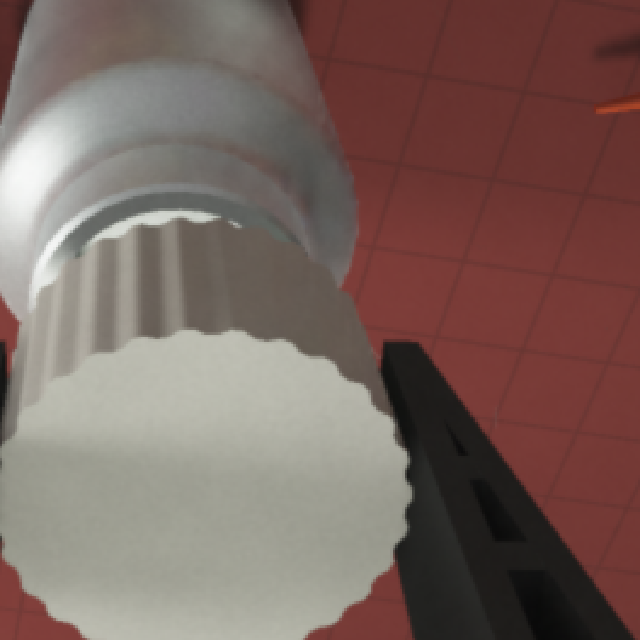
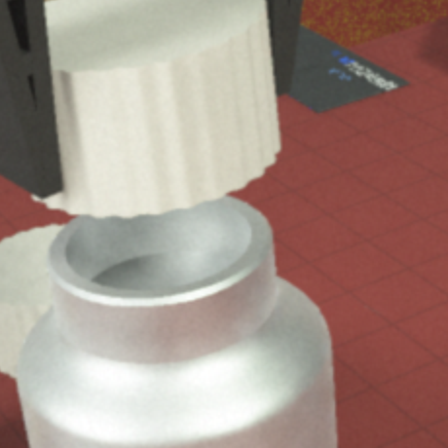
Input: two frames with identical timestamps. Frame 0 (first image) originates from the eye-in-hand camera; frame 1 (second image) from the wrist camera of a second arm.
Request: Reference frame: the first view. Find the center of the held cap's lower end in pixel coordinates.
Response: (190, 376)

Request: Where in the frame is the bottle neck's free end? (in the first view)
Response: (174, 315)

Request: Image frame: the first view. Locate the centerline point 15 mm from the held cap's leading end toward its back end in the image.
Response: (196, 447)

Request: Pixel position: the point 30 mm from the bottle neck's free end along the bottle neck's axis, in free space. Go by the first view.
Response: (181, 453)

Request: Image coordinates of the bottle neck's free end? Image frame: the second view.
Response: (158, 240)

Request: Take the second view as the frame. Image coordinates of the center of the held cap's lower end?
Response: (150, 157)

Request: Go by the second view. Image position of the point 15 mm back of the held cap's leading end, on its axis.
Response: (138, 80)

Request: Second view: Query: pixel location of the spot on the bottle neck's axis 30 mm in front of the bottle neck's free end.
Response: (138, 92)

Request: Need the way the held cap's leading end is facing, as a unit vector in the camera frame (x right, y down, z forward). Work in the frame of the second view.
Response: [0.14, 0.86, 0.49]

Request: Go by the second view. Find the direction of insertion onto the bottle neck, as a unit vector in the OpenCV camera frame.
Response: [0.11, 0.85, 0.52]

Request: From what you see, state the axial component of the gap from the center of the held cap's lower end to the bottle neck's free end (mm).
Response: 16.2

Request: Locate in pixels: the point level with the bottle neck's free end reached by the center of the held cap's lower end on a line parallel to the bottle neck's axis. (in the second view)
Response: (160, 235)

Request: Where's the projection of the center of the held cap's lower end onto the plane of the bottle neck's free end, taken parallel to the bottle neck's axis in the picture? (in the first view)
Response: (186, 307)

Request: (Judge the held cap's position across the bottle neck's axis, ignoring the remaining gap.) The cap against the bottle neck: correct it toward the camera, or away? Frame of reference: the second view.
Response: toward the camera

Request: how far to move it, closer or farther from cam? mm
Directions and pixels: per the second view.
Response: closer, 2.0 mm

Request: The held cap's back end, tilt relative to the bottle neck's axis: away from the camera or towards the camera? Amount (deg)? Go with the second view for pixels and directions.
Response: 2° away

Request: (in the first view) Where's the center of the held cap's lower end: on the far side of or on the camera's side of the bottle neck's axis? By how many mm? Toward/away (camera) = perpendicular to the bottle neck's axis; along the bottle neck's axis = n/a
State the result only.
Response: 1.2 mm to the camera's side
